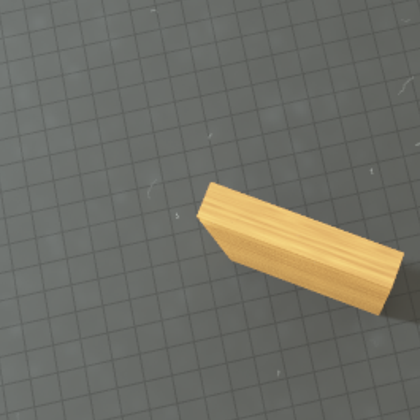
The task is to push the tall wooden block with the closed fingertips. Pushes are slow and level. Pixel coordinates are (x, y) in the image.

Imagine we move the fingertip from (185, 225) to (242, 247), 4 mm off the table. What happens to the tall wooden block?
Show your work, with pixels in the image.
In the image, it goes mostly right.
The center of mass is at (305, 257). Projected to the push's height, it's at (309, 273).
The push's line passes through the center of mass.
Pushing right, through the center of mass, slides it with almost no turn.
Answer: It slides along with almost no turn.
